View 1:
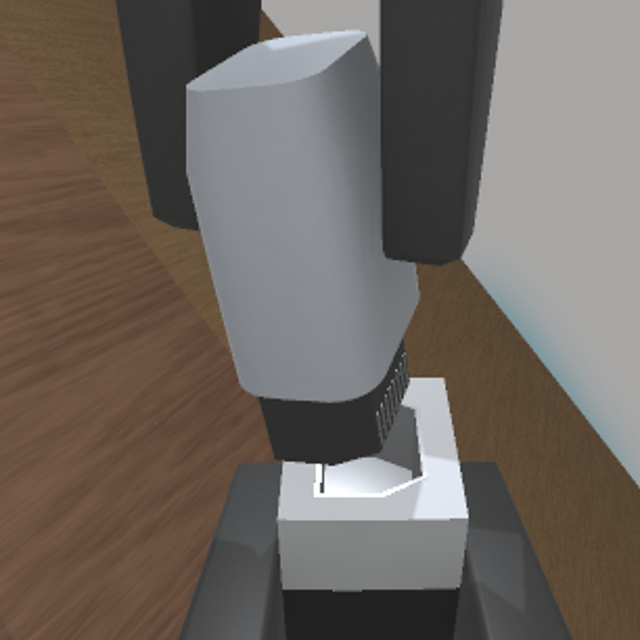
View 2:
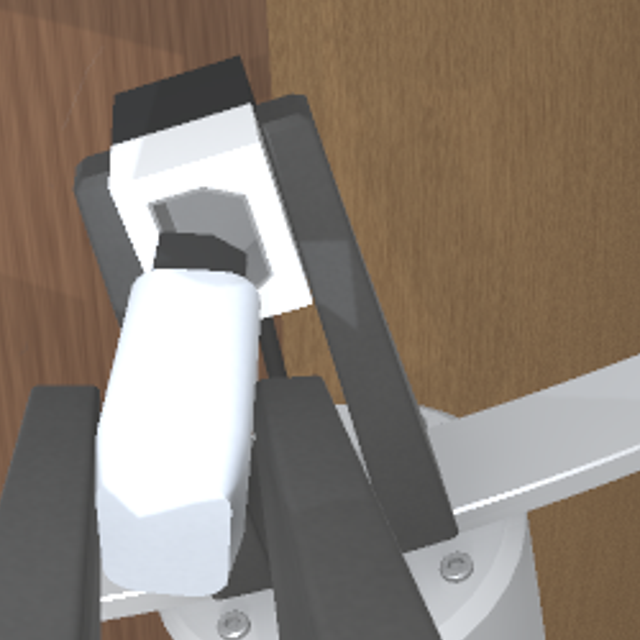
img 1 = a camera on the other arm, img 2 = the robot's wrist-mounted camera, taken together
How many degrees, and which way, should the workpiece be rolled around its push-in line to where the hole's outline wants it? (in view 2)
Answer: 18° counterclockwise.

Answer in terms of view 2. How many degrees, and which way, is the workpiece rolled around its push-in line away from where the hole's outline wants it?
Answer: 18° clockwise.

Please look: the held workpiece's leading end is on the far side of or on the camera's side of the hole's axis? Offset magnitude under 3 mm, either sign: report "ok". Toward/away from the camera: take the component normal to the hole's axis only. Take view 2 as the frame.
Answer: ok

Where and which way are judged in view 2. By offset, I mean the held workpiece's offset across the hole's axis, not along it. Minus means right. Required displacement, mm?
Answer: -1.7 mm

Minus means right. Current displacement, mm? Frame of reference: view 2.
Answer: 1.7 mm

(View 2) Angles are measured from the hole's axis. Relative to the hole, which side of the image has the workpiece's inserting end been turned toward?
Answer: Right

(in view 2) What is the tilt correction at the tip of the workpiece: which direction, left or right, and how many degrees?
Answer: Left, 9°

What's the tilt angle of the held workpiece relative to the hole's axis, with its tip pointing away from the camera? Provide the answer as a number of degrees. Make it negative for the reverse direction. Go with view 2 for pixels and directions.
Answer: -2

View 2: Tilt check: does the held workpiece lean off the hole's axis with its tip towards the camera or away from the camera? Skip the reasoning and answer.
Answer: Towards
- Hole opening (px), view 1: (370, 441)
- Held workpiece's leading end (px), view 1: (349, 414)
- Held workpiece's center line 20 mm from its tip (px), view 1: (312, 226)
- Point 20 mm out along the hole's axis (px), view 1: (373, 262)
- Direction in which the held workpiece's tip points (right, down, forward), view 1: [0.16, 0.92, 0.36]
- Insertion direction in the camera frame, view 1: [0.00, 0.94, 0.35]
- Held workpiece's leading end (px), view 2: (203, 288)
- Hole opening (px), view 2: (215, 249)
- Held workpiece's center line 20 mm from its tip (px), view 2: (183, 419)
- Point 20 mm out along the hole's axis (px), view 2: (228, 363)
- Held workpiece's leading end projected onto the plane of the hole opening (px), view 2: (201, 264)
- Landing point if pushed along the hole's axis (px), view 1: (349, 451)

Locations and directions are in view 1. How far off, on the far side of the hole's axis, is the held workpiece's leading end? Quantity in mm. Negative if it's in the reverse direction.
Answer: -1.6

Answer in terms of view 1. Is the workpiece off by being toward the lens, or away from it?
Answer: Toward the lens, 1.6 mm.
